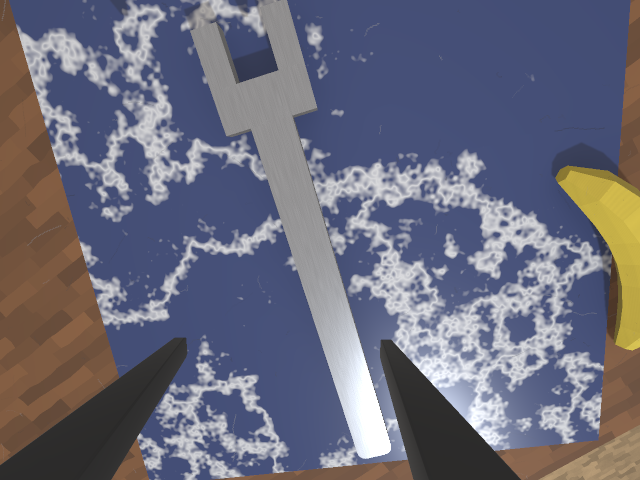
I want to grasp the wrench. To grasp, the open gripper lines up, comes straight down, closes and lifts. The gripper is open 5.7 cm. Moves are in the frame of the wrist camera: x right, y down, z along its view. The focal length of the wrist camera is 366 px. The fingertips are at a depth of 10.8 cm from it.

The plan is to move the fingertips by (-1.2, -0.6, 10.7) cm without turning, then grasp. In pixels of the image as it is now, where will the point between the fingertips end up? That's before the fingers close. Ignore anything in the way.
(281, 283)

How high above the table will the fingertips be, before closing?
1.9 cm

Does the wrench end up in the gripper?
No.

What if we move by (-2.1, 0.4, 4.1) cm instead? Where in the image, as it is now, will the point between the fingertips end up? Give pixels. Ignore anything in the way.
(242, 328)

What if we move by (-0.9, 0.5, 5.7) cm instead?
(275, 320)

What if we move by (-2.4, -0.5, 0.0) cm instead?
(200, 330)

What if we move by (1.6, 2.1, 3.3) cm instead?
(333, 375)

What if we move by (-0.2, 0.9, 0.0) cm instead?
(275, 375)

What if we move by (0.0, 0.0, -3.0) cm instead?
(269, 387)

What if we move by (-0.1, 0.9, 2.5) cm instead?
(288, 350)

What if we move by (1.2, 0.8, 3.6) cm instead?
(322, 339)
